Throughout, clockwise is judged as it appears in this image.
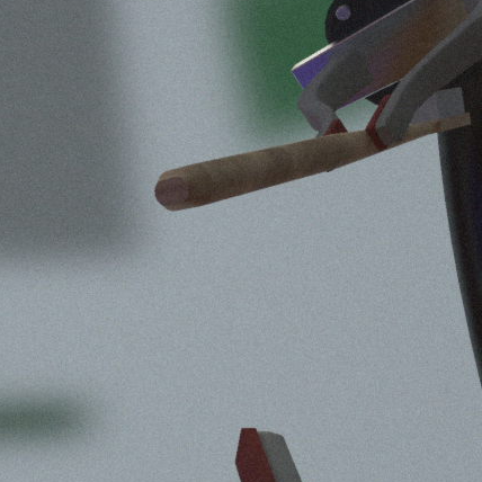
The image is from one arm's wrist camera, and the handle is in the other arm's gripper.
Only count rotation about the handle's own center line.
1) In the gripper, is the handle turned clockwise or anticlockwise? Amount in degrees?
9.8° clockwise
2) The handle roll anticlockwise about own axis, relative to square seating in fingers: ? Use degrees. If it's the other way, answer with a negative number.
-9.8
